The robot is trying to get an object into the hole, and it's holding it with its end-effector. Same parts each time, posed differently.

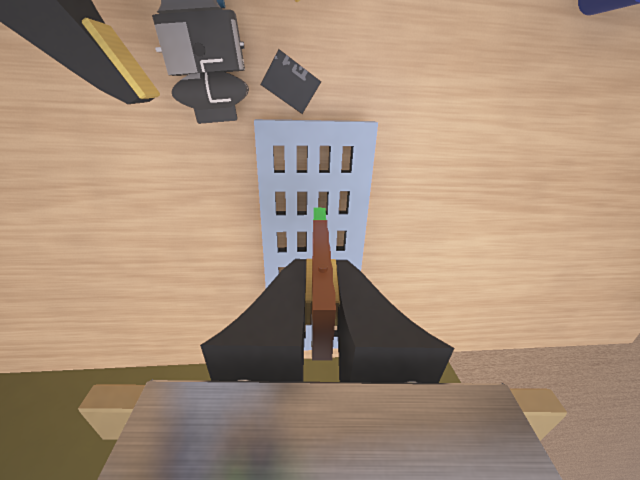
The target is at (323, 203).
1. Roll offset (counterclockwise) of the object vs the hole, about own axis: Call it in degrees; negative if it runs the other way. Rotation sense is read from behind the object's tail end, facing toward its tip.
0.0

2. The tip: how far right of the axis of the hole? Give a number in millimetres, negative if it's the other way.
-5
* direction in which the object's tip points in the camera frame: [-0.01, -0.45, 0.89]

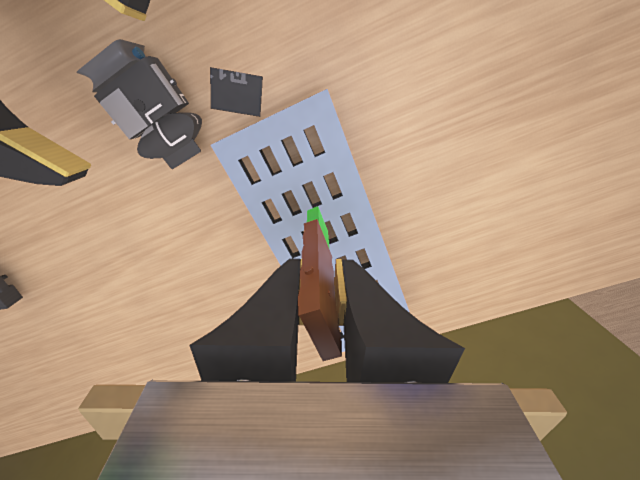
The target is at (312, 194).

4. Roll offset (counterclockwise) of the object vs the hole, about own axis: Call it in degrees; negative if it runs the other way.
-3.3

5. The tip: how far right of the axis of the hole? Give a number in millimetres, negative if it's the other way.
+3
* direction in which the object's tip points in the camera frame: [-0.01, -0.45, 0.89]

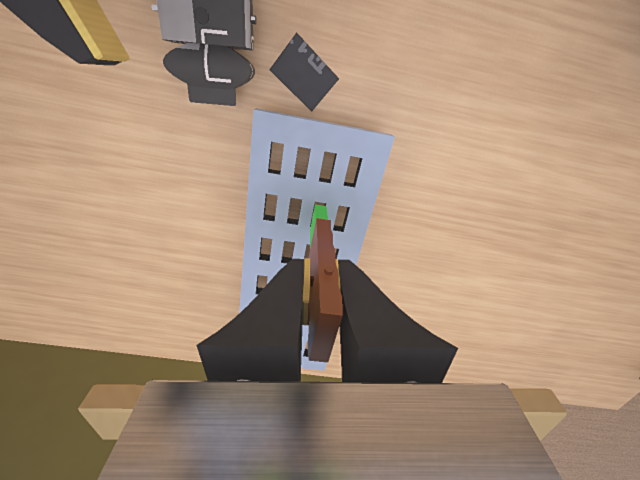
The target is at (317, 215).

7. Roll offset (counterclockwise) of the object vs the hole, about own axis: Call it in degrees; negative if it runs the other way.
0.0

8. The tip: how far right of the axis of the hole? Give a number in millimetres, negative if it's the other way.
0
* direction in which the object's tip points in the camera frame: [-0.02, -0.48, 0.88]

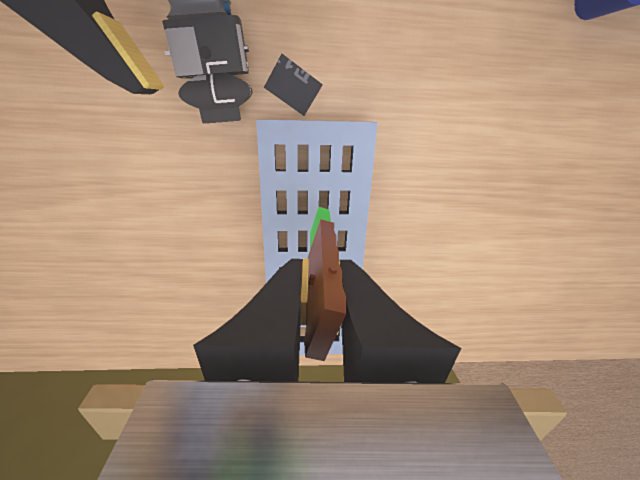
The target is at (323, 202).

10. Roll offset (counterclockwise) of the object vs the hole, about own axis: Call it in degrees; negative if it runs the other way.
-15.3

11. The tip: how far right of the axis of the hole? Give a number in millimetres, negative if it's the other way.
-5
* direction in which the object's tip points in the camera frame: [-0.01, -0.45, 0.89]

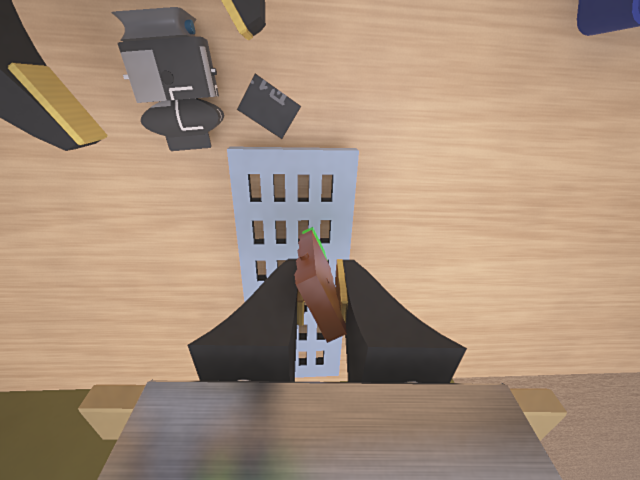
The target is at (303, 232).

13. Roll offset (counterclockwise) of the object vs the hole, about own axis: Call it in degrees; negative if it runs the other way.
+26.5

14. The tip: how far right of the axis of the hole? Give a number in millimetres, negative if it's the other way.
+6
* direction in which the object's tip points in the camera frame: [-0.04, -0.21, 0.98]

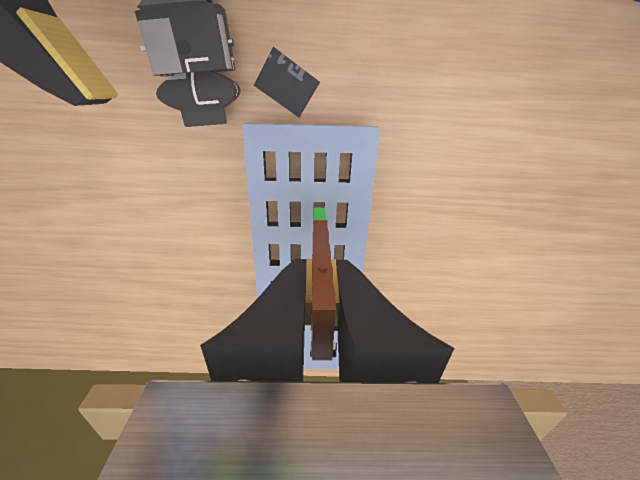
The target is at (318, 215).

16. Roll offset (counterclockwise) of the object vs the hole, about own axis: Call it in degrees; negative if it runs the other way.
0.0

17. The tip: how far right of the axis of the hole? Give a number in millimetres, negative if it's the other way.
0
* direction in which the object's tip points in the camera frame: [-0.01, -0.45, 0.89]

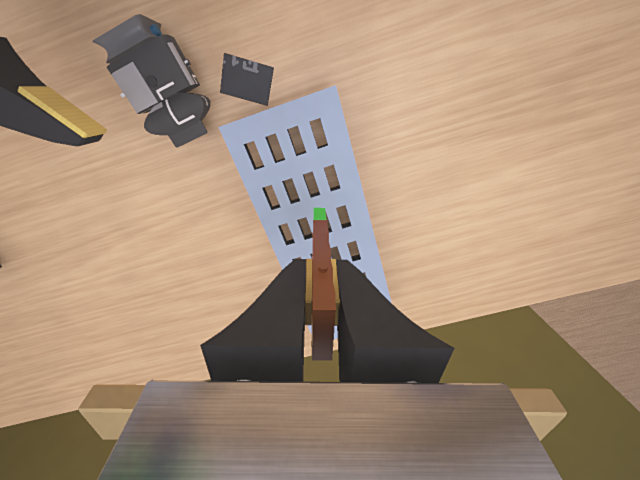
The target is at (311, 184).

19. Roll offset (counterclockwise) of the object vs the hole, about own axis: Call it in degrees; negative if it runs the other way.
-19.1

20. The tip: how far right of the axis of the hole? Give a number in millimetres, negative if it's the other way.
+3
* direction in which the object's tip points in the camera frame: [-0.01, -0.45, 0.89]

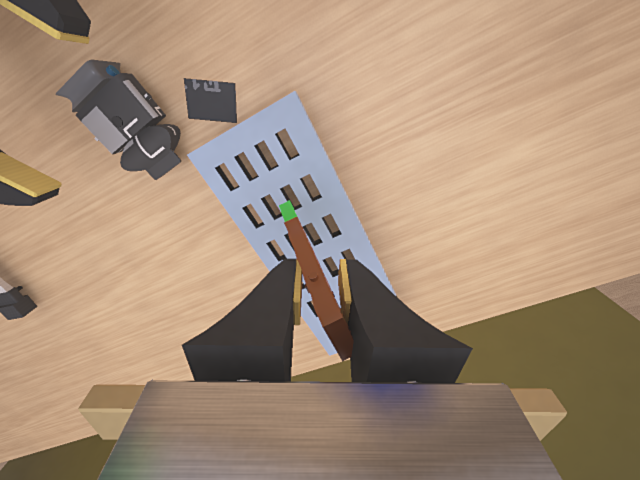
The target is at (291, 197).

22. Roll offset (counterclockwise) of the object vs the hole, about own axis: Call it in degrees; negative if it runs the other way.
-6.7

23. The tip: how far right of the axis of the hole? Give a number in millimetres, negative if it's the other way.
+2
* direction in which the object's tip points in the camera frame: [-0.27, -0.52, 0.81]
